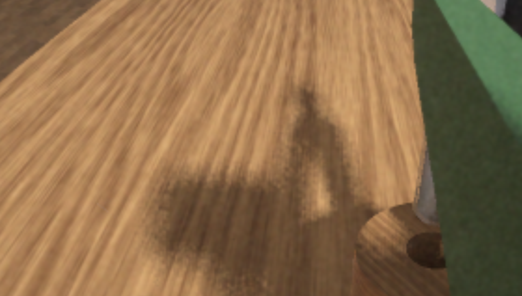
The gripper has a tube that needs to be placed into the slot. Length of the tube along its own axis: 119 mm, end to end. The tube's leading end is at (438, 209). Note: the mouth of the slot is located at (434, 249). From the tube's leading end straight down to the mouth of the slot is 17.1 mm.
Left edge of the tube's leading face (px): (415, 206)
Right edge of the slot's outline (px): (462, 253)
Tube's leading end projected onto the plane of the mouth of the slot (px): (431, 248)
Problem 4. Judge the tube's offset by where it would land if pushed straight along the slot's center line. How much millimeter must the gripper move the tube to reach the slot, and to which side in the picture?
1 mm to the right
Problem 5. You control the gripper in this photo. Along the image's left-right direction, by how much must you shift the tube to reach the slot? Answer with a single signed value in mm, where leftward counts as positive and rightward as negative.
-1 mm
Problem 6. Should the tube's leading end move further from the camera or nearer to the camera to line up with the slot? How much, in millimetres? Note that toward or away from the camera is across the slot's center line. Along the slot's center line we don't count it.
0 mm
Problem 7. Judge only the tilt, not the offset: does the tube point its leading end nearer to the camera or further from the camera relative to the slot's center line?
Further
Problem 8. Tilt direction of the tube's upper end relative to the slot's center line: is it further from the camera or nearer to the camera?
Nearer
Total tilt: 7.6 deg
